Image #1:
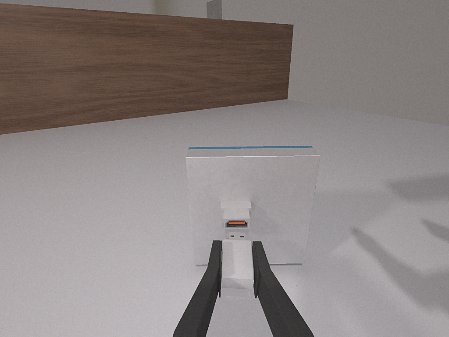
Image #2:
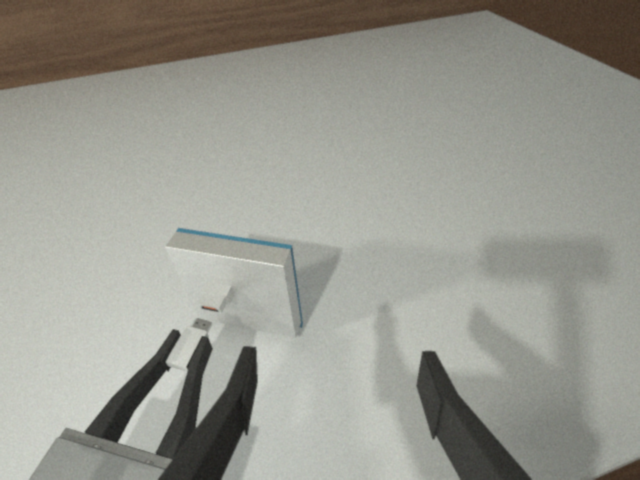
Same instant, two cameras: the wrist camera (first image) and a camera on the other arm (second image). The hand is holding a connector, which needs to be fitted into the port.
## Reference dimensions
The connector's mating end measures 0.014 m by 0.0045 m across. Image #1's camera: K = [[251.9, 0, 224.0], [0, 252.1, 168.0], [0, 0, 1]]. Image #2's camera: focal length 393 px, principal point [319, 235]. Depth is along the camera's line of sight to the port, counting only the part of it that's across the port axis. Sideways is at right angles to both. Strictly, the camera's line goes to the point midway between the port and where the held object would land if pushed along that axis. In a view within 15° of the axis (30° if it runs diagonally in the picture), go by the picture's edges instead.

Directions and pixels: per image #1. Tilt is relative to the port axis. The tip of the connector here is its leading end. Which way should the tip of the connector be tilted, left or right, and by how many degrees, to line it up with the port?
Left, 2.3 degrees
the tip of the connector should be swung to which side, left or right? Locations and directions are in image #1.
left
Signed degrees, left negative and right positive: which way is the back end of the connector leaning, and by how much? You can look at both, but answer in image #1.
-2.3°
